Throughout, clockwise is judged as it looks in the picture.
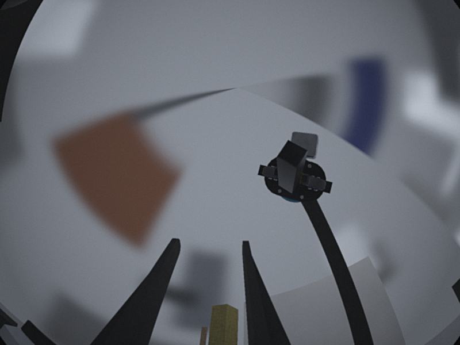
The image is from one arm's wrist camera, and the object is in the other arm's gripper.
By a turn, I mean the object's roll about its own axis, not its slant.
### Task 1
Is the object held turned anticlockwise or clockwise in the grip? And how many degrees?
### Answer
17 degrees clockwise
